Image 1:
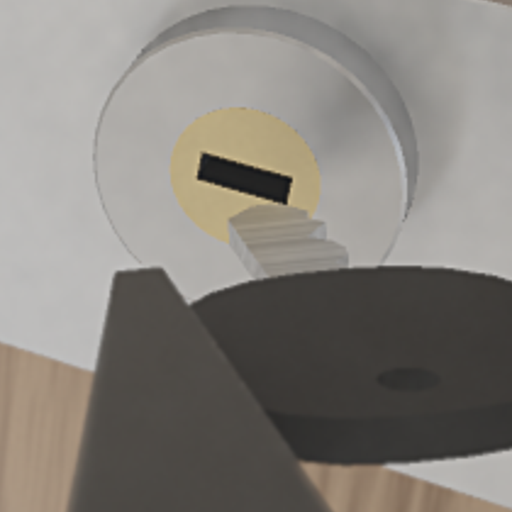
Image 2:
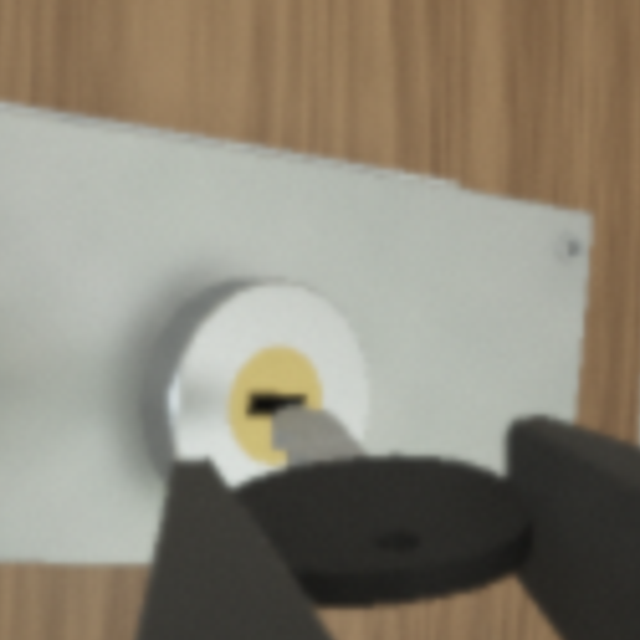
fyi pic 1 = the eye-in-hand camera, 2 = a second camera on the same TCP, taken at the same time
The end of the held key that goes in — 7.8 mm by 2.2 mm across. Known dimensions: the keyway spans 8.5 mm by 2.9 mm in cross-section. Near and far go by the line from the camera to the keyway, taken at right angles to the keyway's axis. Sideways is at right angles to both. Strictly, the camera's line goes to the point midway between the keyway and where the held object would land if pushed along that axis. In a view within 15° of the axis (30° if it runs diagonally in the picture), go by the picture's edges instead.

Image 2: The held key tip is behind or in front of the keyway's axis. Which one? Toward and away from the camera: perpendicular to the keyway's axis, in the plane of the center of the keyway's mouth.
in front
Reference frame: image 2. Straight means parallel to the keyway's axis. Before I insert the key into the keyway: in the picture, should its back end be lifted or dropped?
Lifted
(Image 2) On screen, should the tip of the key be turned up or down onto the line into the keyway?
down
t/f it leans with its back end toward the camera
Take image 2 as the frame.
true
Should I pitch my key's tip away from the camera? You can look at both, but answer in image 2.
No.
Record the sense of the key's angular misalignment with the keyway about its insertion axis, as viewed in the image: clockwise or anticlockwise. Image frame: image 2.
anticlockwise
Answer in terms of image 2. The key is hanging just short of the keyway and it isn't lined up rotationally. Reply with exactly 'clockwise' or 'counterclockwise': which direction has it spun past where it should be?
counterclockwise
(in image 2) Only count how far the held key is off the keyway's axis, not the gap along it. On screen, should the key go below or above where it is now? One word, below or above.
above
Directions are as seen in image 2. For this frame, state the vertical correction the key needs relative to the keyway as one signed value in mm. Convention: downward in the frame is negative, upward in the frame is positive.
+1.1 mm
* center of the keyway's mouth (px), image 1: (244, 178)
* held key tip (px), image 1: (266, 216)
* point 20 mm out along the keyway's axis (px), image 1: (187, 276)
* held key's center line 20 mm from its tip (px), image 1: (325, 293)
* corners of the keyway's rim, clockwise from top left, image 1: (201, 151), (293, 177), (286, 205), (196, 179)
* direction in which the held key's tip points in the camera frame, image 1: [-0.03, -0.20, 0.98]
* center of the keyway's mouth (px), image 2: (276, 405)
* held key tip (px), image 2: (291, 417)
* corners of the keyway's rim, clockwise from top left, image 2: (248, 390), (306, 394), (303, 419), (245, 416)
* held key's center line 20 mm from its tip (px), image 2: (336, 477)
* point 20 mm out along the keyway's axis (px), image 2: (391, 423)
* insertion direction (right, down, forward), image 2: [-0.44, -0.02, 0.90]
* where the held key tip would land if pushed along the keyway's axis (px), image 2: (250, 410)
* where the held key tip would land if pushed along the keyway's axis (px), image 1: (284, 181)
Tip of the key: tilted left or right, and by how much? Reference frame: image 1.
Left by 18.8°
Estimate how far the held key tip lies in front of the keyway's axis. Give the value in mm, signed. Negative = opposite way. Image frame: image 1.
1.7
